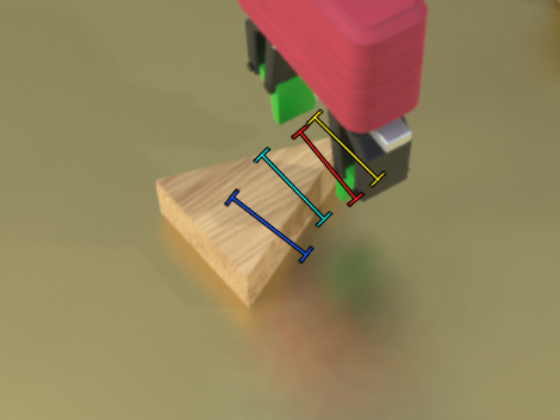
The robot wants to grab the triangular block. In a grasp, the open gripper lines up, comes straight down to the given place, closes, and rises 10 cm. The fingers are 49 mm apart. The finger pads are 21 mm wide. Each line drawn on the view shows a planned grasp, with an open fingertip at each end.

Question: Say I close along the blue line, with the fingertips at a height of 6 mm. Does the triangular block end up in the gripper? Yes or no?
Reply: No
